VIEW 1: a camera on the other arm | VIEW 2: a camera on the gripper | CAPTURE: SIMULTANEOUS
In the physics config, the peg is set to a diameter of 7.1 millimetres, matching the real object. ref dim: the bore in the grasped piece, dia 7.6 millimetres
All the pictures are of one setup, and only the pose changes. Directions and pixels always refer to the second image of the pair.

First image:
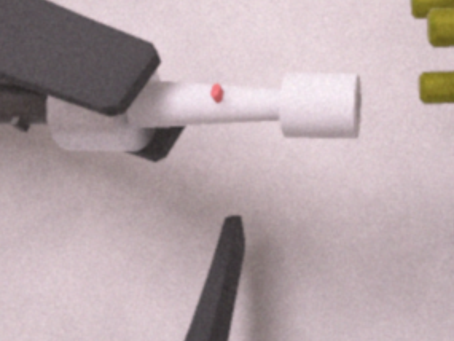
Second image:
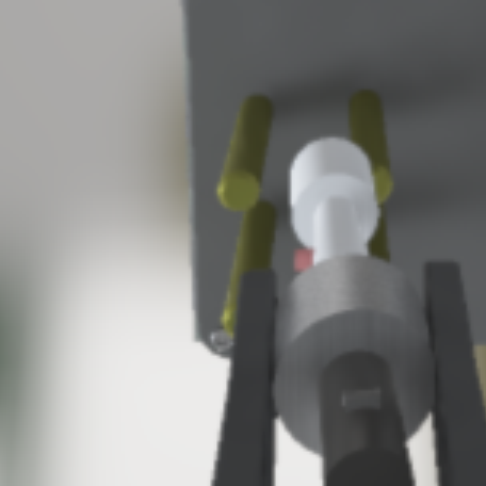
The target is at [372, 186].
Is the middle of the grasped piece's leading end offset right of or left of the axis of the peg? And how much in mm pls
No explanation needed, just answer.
left, 6.7 mm
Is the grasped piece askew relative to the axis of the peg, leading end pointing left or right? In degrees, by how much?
left, 3°
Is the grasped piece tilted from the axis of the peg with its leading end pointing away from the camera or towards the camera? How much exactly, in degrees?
towards, 4°

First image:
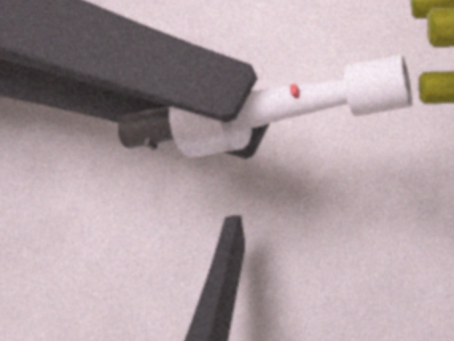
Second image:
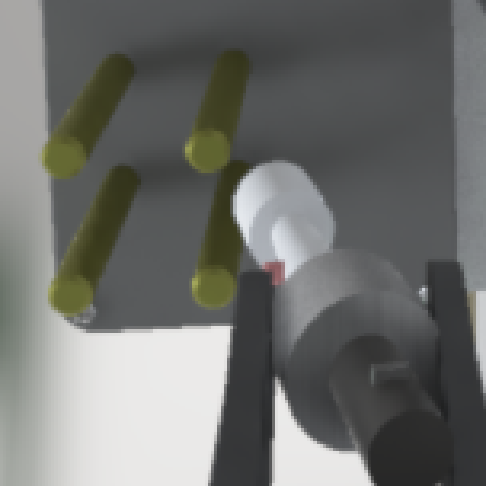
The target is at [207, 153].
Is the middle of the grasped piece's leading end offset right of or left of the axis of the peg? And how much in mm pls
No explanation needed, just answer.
right, 11.7 mm
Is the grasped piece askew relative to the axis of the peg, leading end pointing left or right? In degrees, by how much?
left, 13°
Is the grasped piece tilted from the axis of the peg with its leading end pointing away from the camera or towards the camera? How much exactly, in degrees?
away, 5°

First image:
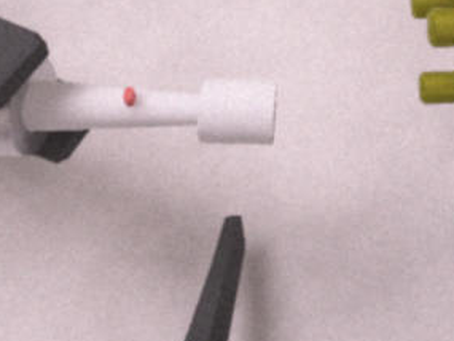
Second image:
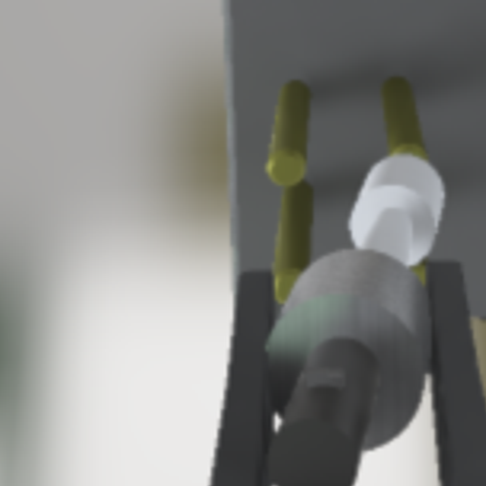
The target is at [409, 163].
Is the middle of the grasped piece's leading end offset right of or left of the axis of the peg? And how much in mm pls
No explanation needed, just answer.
left, 1.7 mm
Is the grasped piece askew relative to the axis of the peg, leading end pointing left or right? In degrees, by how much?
right, 10°
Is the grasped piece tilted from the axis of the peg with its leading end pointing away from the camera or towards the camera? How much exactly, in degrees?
away, 2°

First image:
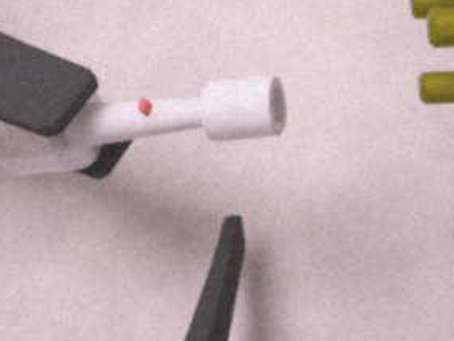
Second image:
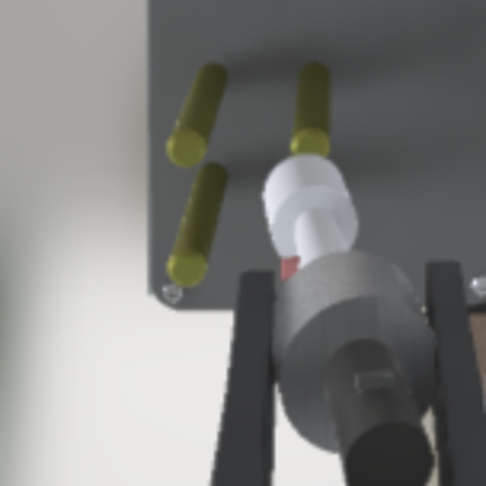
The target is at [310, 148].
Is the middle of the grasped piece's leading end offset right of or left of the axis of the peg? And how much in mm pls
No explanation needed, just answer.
left, 0.6 mm
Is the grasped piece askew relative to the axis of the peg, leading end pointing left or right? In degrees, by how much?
left, 8°
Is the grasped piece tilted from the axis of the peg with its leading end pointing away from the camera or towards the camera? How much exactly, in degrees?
away, 1°

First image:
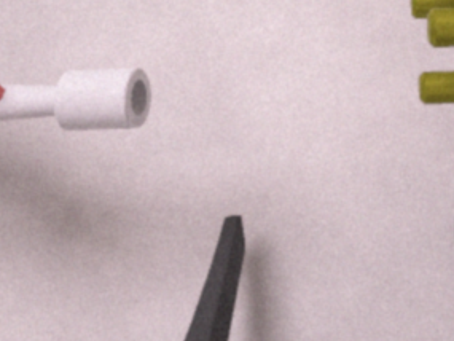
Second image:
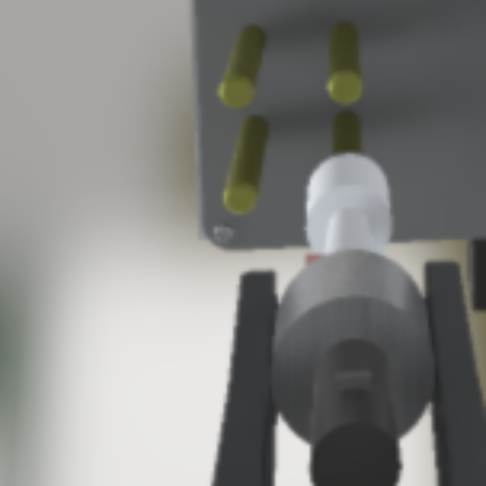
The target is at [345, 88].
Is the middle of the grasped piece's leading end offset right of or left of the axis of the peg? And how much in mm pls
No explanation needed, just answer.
0.0 mm
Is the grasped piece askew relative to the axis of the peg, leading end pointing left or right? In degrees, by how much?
0°
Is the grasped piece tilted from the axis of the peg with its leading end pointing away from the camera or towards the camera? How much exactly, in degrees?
0°

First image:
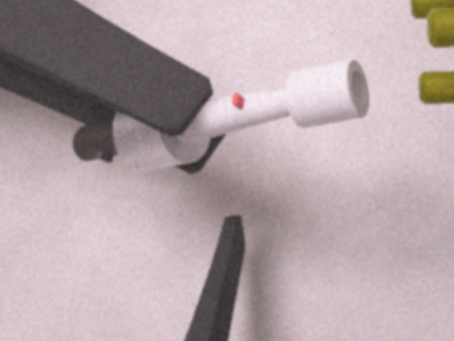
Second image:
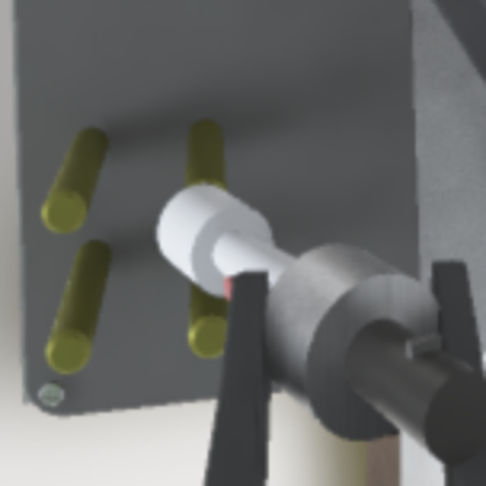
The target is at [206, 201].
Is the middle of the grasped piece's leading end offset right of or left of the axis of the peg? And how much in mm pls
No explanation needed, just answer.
left, 1.4 mm
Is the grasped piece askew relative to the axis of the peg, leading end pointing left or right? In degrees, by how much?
left, 21°
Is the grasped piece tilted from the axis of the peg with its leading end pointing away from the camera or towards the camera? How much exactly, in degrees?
0°
